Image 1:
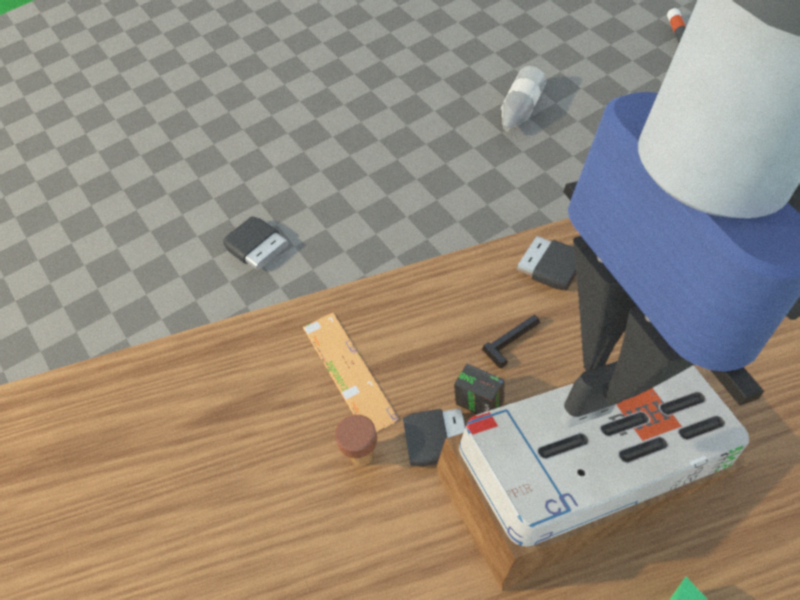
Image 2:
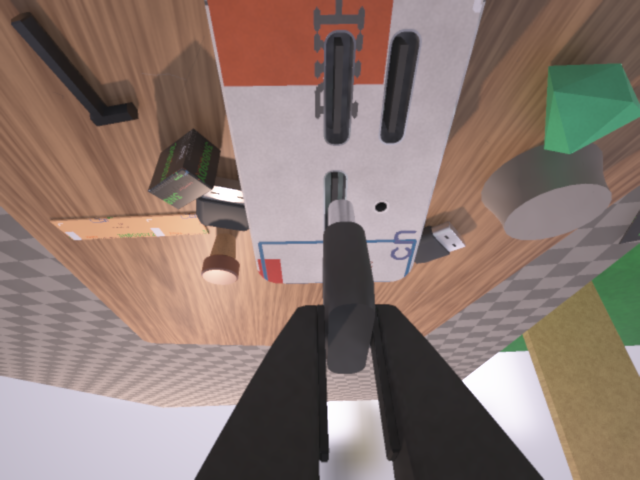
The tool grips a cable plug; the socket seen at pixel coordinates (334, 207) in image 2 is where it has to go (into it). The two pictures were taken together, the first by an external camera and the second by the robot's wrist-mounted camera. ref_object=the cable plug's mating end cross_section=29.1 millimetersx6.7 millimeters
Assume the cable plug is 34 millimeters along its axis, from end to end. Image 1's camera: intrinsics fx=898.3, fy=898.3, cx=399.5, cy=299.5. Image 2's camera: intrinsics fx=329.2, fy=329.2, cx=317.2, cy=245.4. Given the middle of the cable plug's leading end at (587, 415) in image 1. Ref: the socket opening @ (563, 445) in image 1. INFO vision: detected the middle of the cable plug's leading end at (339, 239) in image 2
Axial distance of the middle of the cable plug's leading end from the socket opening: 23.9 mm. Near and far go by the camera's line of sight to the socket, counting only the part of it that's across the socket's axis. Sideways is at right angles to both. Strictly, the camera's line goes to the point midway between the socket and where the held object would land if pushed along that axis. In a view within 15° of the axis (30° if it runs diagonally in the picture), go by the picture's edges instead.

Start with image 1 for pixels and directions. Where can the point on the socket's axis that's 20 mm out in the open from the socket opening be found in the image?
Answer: (574, 423)

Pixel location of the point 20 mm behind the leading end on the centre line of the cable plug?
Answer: (599, 390)

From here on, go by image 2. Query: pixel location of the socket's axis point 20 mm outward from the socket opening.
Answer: (338, 245)

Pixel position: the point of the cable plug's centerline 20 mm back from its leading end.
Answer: (344, 293)

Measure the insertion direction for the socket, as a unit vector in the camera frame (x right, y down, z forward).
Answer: [-0.01, -0.69, 0.73]

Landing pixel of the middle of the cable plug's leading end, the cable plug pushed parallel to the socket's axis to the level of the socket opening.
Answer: (335, 193)

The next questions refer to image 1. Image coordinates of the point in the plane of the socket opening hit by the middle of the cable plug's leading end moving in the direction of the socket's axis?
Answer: (573, 442)

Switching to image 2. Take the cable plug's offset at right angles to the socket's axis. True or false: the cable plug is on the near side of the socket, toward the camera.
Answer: True

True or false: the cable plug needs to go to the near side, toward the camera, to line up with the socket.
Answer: False
